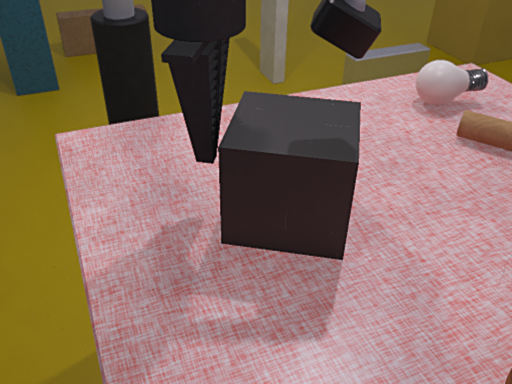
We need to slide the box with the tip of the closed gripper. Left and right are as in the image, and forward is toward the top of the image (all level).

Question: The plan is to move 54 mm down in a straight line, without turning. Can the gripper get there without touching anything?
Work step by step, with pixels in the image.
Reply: Path of the gripper's tip: [206, 159] to [209, 210]
Height above the table: 46 mm to -7 mm
After 46 mm, a finger hits the table at [216, 205].
Answer: No
